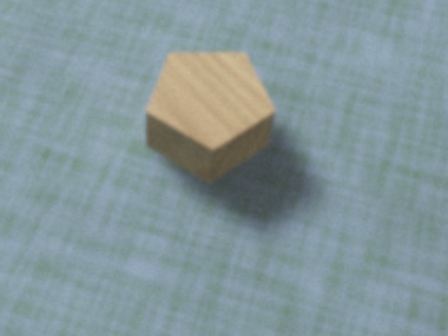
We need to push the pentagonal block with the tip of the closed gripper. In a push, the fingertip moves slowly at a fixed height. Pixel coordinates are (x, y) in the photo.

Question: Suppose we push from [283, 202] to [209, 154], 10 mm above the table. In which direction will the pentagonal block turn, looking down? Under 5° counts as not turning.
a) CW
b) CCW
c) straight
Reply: a
